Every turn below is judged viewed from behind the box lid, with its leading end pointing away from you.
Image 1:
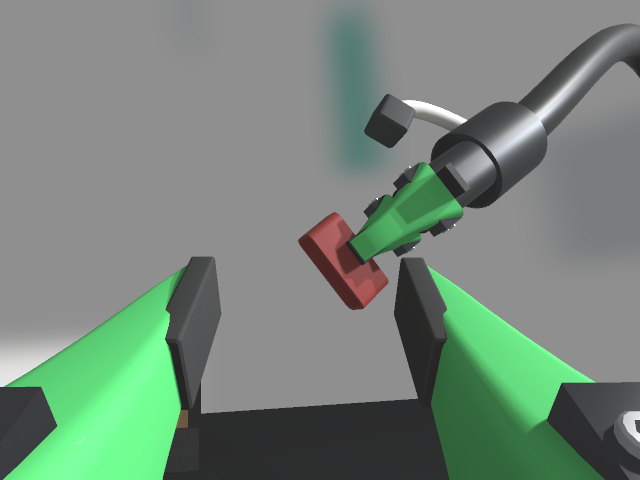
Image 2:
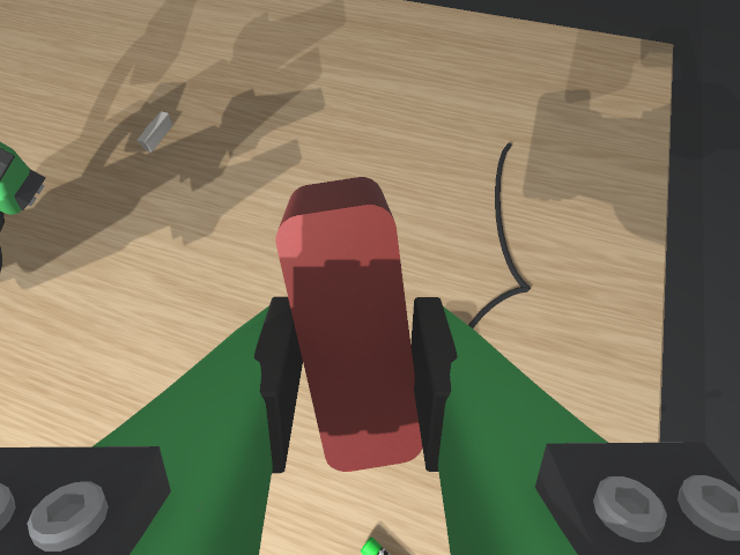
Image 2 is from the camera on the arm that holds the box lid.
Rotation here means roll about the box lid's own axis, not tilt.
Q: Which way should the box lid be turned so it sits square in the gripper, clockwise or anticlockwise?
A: clockwise
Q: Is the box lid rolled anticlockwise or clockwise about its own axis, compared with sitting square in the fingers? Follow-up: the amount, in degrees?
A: 9° anticlockwise
